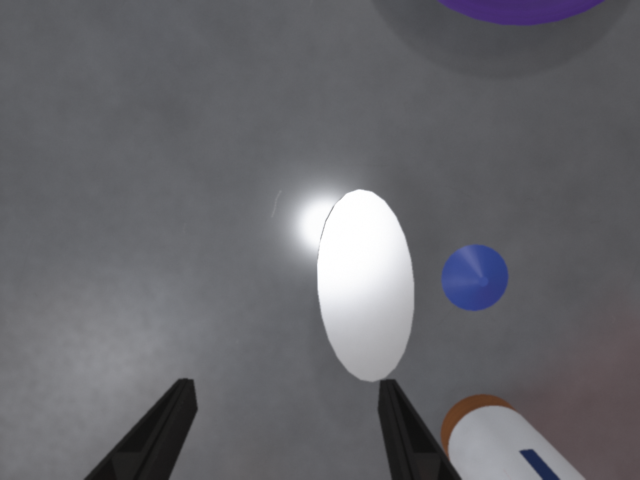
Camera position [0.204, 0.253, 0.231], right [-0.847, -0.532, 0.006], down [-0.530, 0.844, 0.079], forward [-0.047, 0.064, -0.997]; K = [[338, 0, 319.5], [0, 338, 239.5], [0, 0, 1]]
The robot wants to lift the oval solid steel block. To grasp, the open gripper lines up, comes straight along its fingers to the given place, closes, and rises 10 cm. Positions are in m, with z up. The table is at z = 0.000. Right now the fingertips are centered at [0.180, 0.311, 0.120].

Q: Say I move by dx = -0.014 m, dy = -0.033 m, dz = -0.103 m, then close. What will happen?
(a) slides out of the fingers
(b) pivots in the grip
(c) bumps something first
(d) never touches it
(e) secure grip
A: c
